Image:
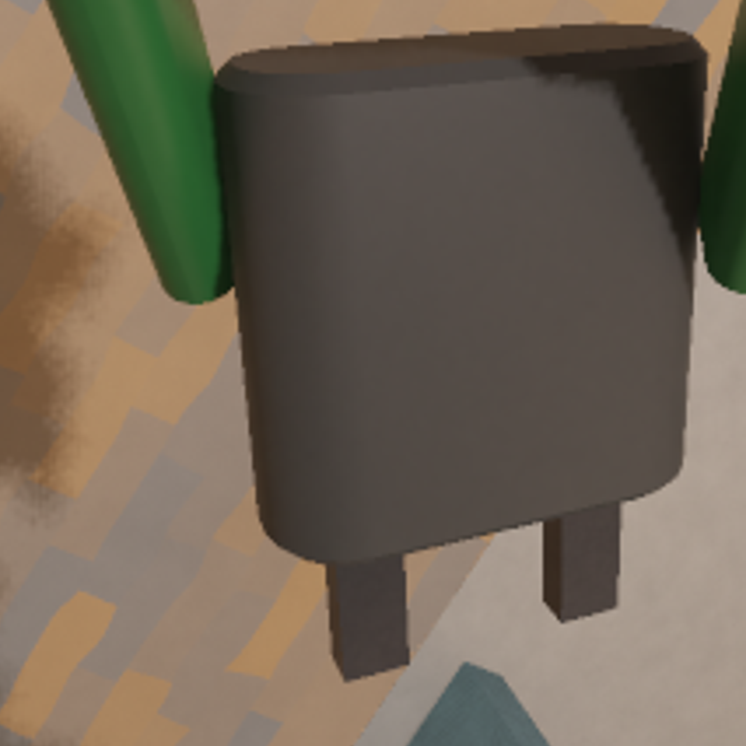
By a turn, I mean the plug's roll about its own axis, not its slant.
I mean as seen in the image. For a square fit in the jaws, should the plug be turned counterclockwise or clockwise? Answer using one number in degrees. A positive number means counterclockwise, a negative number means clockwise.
-22.7
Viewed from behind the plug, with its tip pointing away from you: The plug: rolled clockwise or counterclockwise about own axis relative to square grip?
Counterclockwise
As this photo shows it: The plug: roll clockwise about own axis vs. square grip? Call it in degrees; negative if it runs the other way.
-22.7
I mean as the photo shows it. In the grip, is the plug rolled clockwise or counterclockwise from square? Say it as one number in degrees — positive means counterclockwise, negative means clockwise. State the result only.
22.7
